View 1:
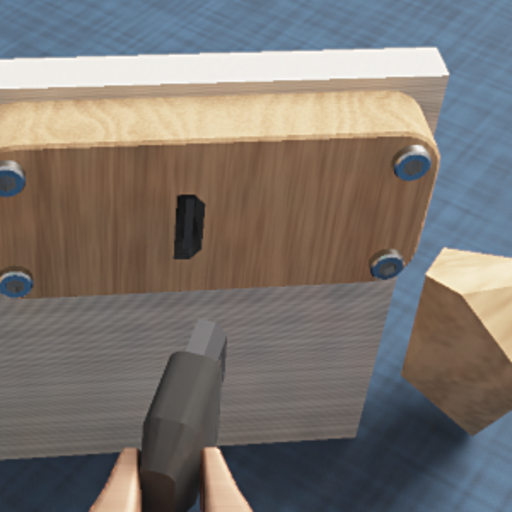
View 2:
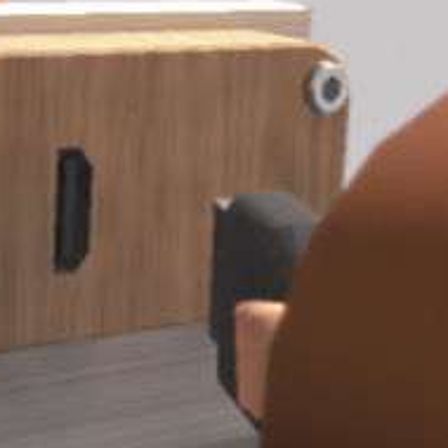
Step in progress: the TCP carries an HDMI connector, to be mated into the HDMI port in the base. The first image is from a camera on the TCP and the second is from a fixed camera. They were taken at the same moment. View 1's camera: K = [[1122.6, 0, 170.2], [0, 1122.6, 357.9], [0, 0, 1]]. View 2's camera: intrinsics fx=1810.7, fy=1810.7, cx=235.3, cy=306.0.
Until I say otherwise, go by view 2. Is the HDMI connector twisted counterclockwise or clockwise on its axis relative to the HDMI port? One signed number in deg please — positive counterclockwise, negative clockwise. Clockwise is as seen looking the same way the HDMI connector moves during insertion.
2
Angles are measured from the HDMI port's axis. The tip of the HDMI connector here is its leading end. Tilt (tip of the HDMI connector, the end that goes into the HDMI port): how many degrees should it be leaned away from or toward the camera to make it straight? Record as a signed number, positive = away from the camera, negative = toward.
-21°
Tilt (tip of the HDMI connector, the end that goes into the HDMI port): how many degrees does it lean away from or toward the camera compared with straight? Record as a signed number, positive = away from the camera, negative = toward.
21°
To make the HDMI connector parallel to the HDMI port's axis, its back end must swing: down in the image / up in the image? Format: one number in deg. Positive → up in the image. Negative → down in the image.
10
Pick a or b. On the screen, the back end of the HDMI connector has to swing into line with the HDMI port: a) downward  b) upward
b
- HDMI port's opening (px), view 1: [189, 227]
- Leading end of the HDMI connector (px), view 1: [211, 351]
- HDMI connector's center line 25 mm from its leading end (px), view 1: [163, 483]
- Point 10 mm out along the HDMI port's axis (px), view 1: [196, 268]
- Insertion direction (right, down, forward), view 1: [-0.11, -0.74, 0.66]
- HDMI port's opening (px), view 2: [73, 210]
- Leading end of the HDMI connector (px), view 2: [232, 266]
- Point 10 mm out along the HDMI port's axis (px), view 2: [125, 229]
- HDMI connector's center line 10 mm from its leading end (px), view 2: [260, 295]
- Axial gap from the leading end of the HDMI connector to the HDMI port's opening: 28 mm
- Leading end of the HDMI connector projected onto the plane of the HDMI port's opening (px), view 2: [73, 210]
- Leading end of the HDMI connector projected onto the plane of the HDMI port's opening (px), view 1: [189, 227]
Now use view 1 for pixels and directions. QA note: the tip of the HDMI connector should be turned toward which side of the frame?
Left
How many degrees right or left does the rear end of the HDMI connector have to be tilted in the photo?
23° right.
